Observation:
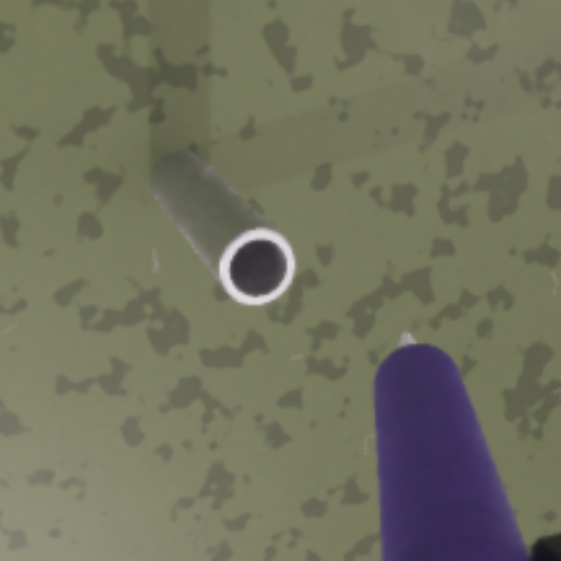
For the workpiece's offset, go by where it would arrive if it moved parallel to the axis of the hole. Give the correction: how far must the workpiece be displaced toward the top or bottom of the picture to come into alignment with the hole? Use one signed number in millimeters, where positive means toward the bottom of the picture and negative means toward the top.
+2 mm

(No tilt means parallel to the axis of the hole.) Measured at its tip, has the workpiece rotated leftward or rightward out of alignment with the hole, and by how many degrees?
Rightward, 19°

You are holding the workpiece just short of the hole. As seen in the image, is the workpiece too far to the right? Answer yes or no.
Yes

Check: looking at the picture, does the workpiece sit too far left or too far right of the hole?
Too far right

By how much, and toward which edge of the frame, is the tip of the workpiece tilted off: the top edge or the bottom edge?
9° toward the bottom edge
